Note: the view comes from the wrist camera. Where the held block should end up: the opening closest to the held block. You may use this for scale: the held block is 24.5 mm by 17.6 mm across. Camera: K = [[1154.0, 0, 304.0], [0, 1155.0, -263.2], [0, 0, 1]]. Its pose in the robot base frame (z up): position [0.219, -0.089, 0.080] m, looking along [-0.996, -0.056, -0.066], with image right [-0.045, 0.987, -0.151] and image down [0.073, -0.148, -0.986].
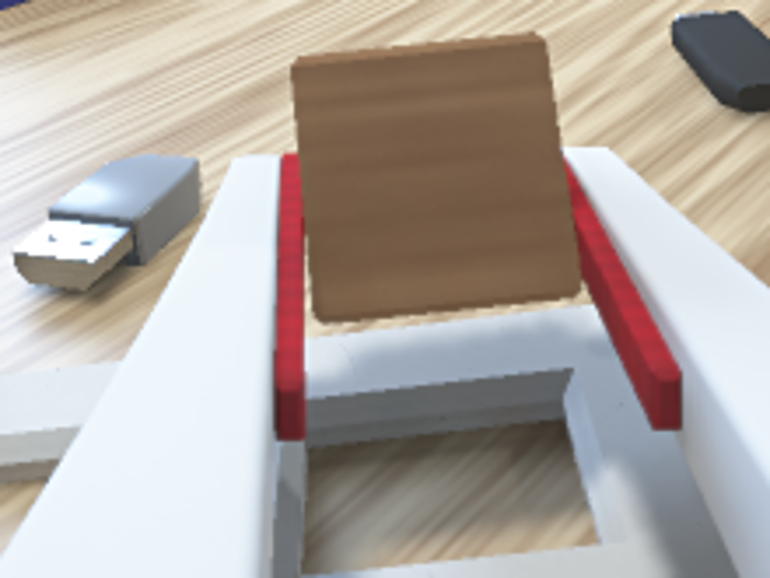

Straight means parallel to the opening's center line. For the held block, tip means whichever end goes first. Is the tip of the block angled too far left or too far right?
Too far left
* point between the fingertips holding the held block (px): (420, 168)
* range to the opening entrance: 12.8 cm
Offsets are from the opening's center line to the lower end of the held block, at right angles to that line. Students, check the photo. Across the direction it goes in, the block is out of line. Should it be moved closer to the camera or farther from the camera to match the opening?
Closer
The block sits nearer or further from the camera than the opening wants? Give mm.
Further, 5 mm.
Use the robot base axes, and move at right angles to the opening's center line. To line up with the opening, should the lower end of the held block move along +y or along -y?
-y
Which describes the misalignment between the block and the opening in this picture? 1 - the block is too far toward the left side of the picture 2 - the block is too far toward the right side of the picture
2
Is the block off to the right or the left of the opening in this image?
The right
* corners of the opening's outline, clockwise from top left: (302, 411), (559, 381), (599, 526), (292, 559)
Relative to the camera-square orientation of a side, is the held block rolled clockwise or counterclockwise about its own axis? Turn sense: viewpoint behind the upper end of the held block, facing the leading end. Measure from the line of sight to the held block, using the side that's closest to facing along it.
counterclockwise
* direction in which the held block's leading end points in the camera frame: [0.10, 0.96, -0.27]
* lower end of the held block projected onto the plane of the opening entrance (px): (459, 424)
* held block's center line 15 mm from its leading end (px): (420, 132)
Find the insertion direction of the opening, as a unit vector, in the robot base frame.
[0.00, 0.00, -1.00]
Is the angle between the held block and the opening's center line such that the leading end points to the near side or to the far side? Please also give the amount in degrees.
19.2 deg to the near side
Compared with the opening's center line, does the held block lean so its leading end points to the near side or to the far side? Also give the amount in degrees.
19.2 deg to the near side
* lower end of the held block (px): (440, 294)
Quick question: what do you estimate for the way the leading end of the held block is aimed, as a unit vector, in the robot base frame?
[0.33, -0.03, -0.94]
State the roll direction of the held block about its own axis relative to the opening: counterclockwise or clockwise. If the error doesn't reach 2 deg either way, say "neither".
counterclockwise
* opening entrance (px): (436, 463)
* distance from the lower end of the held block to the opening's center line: 6 mm
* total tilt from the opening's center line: 19.4 deg
